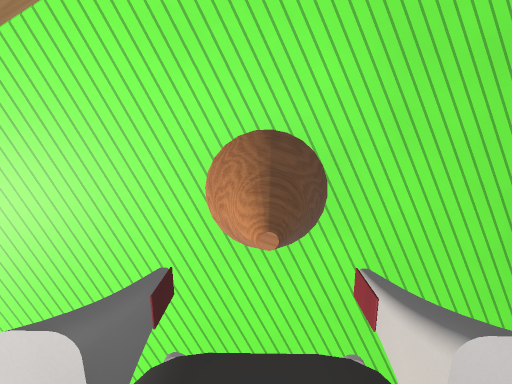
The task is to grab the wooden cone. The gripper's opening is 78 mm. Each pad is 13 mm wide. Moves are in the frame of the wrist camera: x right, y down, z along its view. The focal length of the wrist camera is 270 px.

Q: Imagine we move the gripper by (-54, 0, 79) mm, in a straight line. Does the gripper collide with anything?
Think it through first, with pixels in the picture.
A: Path of the gripper's tip: (263, 281) to (186, 245)
Height above the table: 64 mm to -11 mm
After 52 mm, a finger hits the wooden cone at (278, 247).
Answer: Yes

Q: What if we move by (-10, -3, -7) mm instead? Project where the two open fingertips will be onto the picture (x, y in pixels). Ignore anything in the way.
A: (144, 280) and (336, 281)

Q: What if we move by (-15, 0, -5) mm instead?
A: (133, 284) and (321, 285)

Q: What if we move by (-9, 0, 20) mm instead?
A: (167, 267) and (321, 268)

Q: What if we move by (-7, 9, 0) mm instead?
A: (157, 302) and (338, 303)
